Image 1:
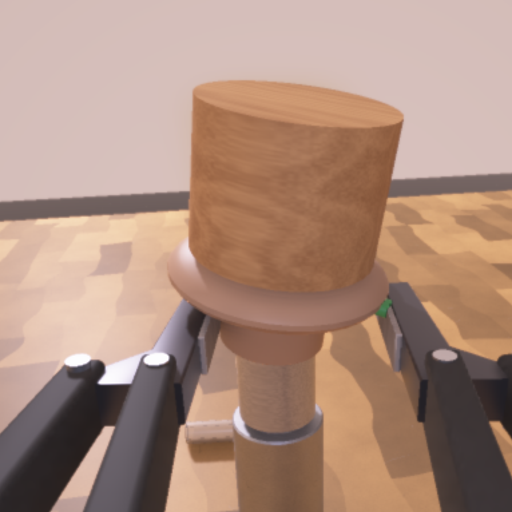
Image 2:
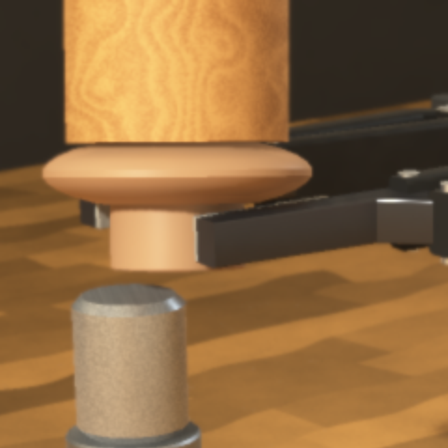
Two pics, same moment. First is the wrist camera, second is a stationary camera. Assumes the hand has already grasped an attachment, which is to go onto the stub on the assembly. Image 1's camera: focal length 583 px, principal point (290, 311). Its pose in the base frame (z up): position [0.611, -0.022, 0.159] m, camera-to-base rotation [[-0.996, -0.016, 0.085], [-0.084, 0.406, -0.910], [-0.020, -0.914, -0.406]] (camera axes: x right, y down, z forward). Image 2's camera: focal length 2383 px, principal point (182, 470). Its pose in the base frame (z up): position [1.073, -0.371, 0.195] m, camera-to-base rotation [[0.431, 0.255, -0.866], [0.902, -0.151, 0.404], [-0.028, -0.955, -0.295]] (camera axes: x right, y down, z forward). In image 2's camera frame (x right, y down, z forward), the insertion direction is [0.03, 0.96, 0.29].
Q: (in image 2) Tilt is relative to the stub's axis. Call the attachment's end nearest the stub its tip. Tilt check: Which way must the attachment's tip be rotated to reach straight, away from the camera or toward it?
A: The tip must be rotated 9.6° away from the camera.
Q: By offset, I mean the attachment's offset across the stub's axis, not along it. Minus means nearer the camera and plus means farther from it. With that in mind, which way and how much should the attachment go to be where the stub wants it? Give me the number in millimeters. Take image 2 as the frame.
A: -5 mm
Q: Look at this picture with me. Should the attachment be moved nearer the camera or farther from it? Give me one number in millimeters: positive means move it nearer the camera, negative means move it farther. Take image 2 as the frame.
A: +5 mm
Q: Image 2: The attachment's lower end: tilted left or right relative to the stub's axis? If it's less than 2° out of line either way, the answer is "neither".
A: neither
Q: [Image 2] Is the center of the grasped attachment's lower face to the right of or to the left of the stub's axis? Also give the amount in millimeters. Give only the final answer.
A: 10 mm right
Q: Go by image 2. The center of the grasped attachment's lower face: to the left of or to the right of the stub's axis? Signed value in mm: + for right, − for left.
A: +10
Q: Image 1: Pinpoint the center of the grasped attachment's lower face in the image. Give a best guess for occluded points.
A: (271, 335)
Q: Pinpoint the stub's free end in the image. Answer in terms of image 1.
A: (274, 330)
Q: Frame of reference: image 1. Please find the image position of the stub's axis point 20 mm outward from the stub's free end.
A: (272, 266)
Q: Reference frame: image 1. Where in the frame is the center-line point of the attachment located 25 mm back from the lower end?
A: (281, 251)
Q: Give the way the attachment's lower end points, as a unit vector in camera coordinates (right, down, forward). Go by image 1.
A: [-0.11, 0.86, 0.50]
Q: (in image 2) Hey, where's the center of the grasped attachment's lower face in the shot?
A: (177, 268)
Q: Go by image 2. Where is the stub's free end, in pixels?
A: (128, 294)
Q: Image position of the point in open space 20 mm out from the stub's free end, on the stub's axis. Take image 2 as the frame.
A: (125, 199)
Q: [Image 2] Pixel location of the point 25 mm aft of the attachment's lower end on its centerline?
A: (177, 147)
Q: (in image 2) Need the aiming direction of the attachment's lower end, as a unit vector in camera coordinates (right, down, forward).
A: [0.01, 0.99, 0.13]
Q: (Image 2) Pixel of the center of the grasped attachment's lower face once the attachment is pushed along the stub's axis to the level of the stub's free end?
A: (178, 287)
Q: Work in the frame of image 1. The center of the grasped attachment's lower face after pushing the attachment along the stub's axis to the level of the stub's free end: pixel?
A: (272, 349)
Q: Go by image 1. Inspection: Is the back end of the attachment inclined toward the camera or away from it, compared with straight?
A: The back end is inclined 6.3° toward the camera.
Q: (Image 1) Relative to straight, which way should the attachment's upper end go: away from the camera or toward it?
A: Its upper end should go away from the camera.
